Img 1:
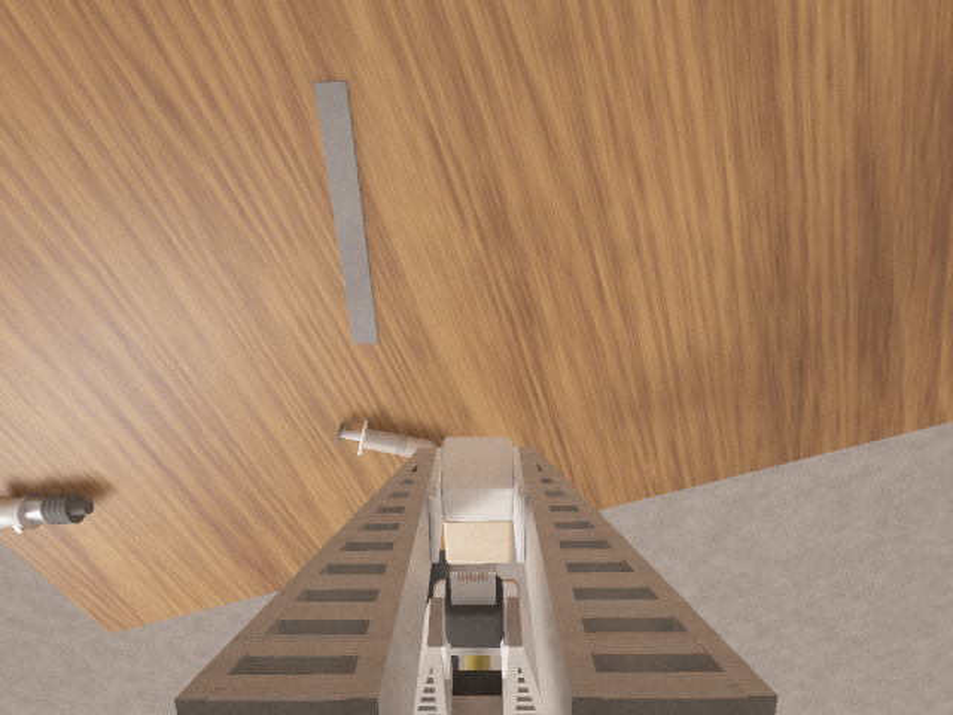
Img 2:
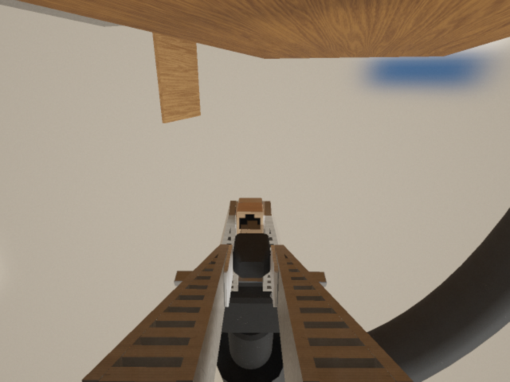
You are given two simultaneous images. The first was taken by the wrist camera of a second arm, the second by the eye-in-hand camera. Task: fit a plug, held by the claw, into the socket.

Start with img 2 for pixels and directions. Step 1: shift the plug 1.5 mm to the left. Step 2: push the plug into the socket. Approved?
No. Swing the plug's tail end 3° nearer to the camera, pivoting on its tip. Then make that move, and guide it straight in.
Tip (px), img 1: (472, 559)
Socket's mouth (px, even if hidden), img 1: (478, 537)
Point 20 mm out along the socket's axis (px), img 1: (479, 581)
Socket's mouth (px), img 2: (249, 223)
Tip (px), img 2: (252, 230)
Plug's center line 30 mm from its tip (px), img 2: (251, 262)
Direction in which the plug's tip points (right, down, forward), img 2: [0.00, -0.31, 0.95]
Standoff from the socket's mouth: 9.5 mm
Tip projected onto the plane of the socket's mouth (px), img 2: (252, 223)
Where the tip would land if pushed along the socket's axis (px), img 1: (472, 537)
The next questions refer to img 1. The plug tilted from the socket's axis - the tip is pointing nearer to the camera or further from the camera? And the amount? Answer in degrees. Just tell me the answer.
Further, 3°
